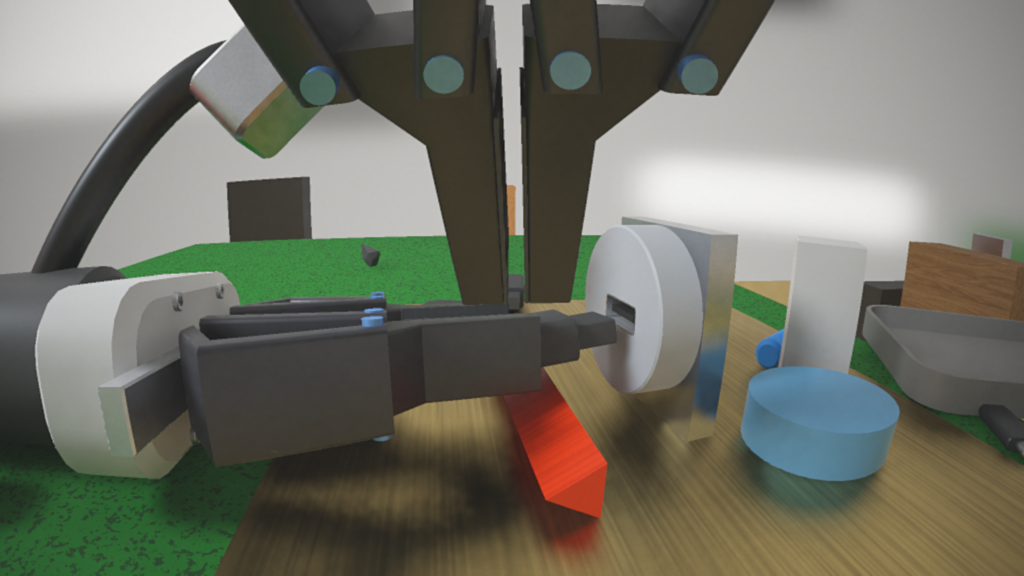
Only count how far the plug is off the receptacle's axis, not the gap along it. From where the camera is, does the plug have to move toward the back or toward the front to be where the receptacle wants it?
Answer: front
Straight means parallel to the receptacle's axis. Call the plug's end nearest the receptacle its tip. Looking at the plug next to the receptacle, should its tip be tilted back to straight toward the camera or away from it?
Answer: Its tip should be tilted back away from the camera.
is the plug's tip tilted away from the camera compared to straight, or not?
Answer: no
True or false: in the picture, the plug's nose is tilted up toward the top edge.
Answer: True
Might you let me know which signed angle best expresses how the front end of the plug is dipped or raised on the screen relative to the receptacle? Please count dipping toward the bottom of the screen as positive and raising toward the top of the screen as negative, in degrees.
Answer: -5.4°
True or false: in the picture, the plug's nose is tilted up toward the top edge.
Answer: True
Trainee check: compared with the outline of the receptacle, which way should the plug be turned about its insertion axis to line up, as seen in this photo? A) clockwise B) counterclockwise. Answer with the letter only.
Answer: A
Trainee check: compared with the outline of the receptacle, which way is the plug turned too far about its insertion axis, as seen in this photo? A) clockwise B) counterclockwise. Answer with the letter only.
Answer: B
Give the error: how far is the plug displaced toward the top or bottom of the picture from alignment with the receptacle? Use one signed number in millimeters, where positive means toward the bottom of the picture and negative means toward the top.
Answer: +3.4 mm
